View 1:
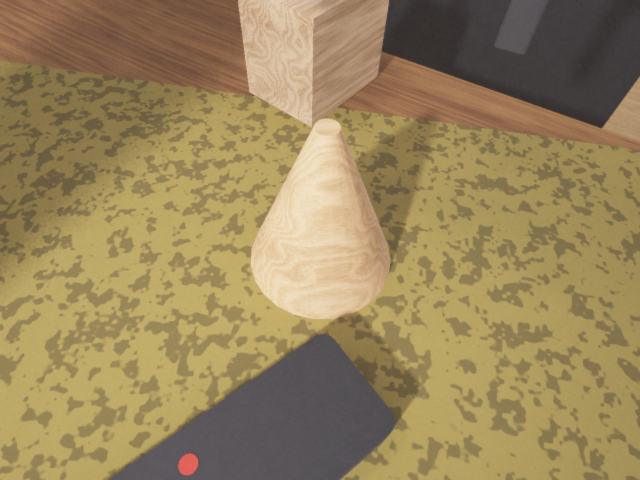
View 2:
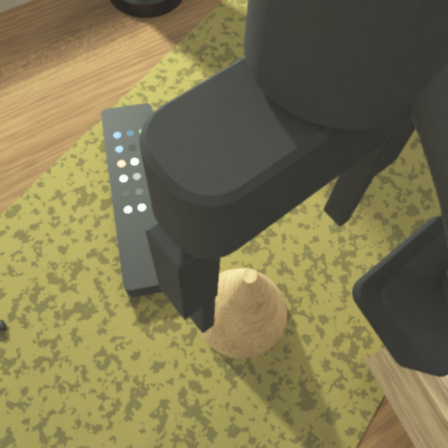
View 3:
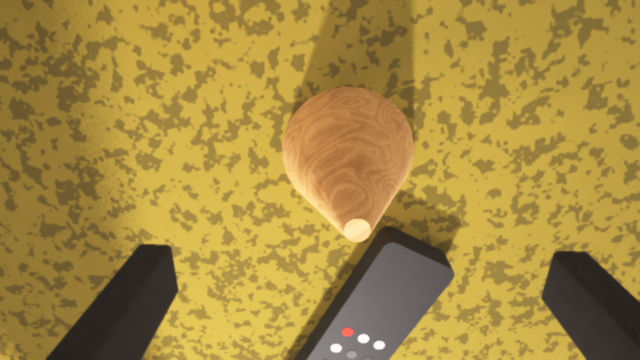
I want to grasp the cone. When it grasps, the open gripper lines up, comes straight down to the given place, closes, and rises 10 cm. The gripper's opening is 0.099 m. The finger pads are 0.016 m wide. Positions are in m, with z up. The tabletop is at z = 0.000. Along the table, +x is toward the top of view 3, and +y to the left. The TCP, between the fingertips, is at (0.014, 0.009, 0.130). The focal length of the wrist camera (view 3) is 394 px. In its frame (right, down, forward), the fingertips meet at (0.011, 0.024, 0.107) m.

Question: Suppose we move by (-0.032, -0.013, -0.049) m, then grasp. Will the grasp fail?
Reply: Yes

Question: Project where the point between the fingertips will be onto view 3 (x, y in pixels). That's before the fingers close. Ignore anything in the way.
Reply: (379, 262)

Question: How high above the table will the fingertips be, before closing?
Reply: 0.081 m

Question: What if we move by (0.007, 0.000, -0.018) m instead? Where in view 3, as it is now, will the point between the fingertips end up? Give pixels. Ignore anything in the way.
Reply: (355, 213)

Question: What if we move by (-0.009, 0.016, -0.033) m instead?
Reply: (307, 234)

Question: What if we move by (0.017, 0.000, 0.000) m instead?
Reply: (361, 214)

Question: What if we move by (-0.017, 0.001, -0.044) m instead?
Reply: (346, 238)
